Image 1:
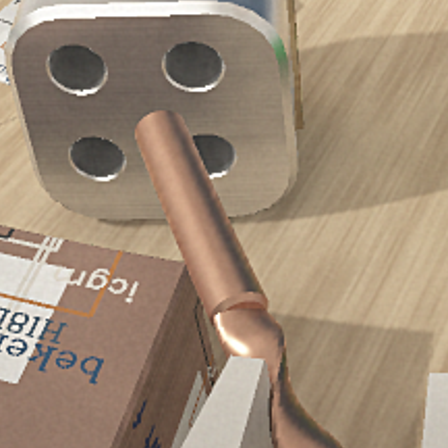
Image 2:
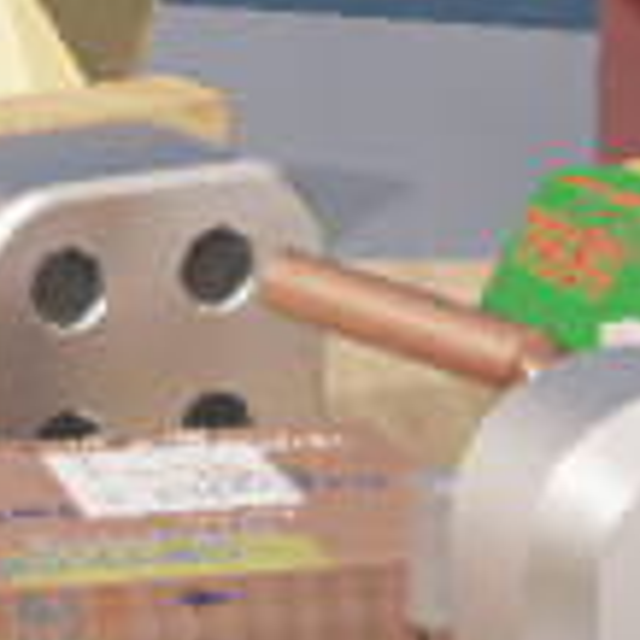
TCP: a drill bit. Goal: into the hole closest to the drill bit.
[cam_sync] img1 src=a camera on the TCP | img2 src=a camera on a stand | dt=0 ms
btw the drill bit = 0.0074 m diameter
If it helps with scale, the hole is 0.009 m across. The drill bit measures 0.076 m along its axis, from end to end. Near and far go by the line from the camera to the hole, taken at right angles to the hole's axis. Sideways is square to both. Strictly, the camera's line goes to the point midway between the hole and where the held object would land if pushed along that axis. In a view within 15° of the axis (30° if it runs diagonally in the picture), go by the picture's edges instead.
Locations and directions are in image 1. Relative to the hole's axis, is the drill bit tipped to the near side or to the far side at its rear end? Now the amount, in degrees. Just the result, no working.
1° to the far side
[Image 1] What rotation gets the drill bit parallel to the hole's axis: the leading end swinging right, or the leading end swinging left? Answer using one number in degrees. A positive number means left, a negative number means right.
-20
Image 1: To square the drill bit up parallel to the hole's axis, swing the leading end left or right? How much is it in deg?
20° right
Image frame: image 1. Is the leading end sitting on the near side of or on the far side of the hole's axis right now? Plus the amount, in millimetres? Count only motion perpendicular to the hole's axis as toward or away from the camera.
3 mm to the near side
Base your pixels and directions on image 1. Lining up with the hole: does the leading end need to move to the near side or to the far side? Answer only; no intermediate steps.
Far side
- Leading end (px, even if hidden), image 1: [158, 126]
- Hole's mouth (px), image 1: [193, 67]
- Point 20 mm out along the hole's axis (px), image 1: [186, 153]
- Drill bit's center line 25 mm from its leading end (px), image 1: [215, 260]
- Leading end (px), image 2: [276, 278]
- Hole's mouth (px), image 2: [218, 268]
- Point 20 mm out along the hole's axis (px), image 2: [313, 310]
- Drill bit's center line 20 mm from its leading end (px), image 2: [426, 329]
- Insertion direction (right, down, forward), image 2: [-0.42, -0.21, 0.88]
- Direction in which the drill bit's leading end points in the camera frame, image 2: [-0.70, -0.24, 0.67]
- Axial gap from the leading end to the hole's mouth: 18 mm
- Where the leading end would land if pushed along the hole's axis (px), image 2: [190, 240]
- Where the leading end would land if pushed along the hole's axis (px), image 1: [167, 49]
